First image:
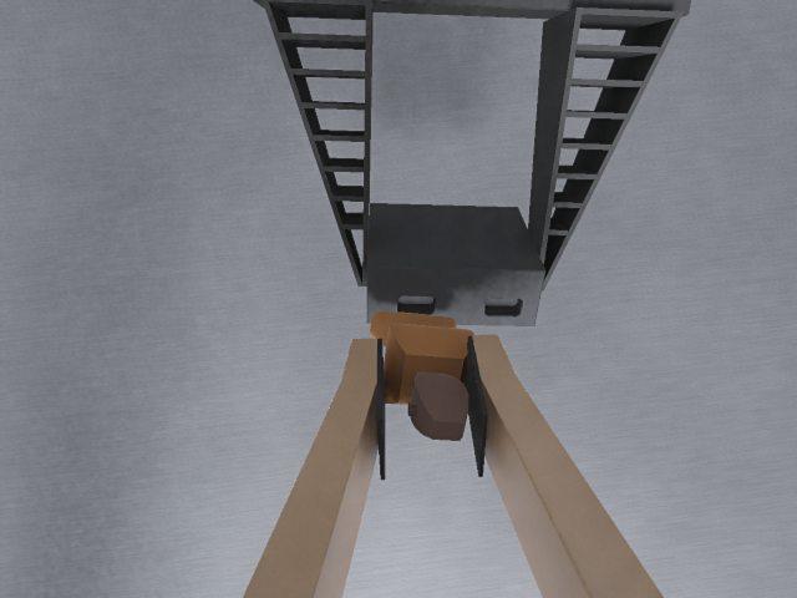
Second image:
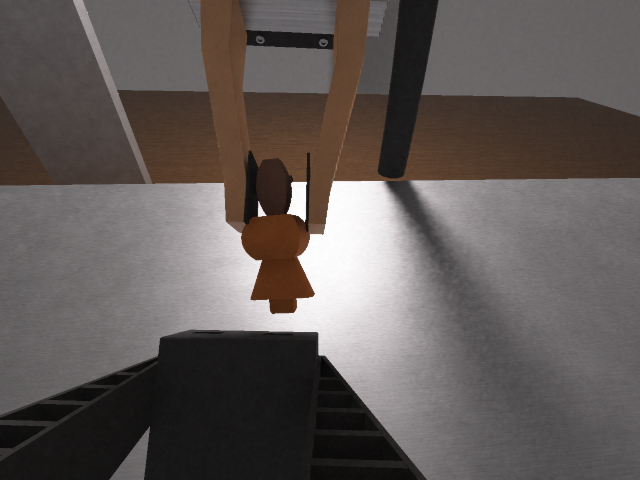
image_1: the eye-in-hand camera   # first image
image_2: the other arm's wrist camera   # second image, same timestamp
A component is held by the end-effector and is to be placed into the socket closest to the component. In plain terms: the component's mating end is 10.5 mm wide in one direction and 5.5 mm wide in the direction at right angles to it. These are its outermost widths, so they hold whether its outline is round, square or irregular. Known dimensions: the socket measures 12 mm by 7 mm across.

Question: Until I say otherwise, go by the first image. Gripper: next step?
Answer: Swing the component's tail end 6° left and 11° away from the camera, pivoting on its leading end. Turn it 7° counterclockwise, as seen from its tail end. Shift the component 2.1 mm right and 0.6 mm away from the camera. Then push it straight in.
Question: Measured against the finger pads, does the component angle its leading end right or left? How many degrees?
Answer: left, 6°
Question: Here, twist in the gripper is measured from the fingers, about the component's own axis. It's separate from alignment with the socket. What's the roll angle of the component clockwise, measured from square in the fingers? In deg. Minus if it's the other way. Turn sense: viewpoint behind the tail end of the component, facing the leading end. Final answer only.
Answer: 10
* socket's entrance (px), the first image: [416, 305]
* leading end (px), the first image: [411, 320]
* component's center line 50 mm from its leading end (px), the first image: [437, 402]
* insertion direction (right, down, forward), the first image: [-0.02, -0.55, 0.84]
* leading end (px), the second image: [283, 311]
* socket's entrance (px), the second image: [277, 333]
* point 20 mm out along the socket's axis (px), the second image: [280, 284]
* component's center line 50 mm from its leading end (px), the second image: [274, 190]
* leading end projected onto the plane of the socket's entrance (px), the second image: [283, 334]
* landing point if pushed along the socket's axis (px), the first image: [410, 304]
